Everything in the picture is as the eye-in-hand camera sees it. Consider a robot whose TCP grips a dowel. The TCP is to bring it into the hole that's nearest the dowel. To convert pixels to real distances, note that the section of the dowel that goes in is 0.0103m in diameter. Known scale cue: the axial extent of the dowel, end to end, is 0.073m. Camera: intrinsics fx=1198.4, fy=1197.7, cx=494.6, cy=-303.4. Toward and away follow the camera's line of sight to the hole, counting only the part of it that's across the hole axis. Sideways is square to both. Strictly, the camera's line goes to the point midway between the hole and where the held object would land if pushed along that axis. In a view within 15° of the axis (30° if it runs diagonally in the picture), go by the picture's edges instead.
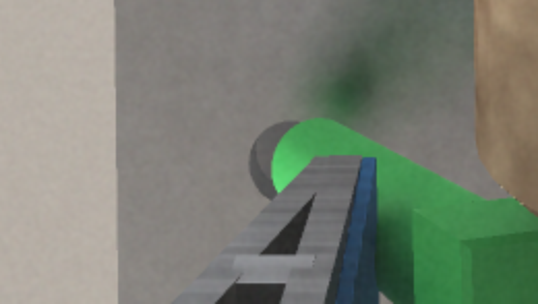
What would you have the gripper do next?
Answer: Swing the dowel's tail end 14° left and 20° farther from the camera, pivoting on its tip. Shift the dowel 0.25 cm left and 0.46 cm farther from the camera. Then slide it straight in.

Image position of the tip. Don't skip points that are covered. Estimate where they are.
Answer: (313, 162)

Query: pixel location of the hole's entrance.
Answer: (291, 163)

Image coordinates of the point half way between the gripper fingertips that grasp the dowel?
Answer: (495, 235)

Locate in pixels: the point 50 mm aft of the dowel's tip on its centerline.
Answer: (448, 258)

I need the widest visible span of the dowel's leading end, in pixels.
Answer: 68 px

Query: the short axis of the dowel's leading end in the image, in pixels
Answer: 60 px

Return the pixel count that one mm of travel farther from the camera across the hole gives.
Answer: 8.0

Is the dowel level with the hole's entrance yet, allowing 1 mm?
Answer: No

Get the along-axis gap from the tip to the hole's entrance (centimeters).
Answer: 0.83 cm
